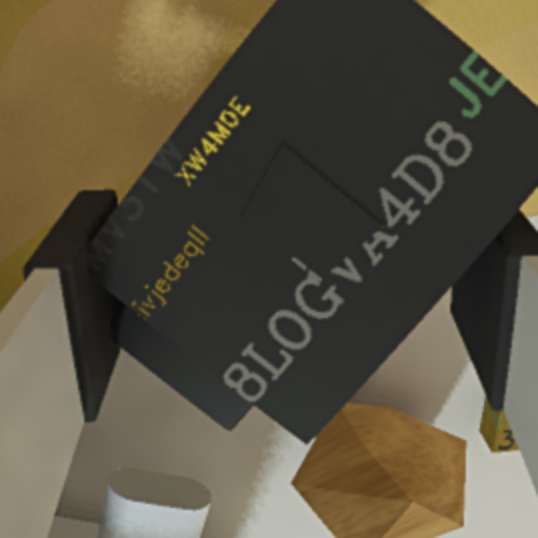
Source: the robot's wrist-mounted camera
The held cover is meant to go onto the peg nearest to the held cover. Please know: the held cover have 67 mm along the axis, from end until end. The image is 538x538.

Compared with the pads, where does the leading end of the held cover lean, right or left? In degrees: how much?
39.9° left
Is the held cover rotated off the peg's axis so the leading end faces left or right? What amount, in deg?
22.4° left
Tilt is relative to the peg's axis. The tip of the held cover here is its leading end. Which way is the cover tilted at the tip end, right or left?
Left
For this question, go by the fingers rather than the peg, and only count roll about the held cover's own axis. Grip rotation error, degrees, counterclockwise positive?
-7.2°
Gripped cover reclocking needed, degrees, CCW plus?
+7.2°
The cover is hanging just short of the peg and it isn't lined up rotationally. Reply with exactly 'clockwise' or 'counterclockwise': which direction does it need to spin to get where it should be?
counterclockwise
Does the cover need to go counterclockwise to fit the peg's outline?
Yes
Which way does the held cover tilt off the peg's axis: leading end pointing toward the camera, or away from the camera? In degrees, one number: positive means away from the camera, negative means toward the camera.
-3.5
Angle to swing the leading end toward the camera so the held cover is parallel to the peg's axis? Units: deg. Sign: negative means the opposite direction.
-3.5
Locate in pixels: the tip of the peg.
(160, 489)
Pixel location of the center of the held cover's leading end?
(176, 365)
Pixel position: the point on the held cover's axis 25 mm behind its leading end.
(269, 252)
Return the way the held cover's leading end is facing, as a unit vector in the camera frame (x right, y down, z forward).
[-0.62, 0.74, 0.24]
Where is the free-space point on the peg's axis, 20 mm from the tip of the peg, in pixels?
(183, 399)
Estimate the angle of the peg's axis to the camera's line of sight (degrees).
51.3
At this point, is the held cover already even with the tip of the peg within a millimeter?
No
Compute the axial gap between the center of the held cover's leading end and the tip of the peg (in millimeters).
25.8
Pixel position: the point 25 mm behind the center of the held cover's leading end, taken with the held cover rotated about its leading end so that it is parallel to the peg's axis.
(212, 227)
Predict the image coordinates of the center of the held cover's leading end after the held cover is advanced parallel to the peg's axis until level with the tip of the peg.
(147, 484)
